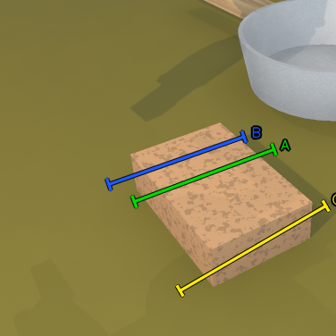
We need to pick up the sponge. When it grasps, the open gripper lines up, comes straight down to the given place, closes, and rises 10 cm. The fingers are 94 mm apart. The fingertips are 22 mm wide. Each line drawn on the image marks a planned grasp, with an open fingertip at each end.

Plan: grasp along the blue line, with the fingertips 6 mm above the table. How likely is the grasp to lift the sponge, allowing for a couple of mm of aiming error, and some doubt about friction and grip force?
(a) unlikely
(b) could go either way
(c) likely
c
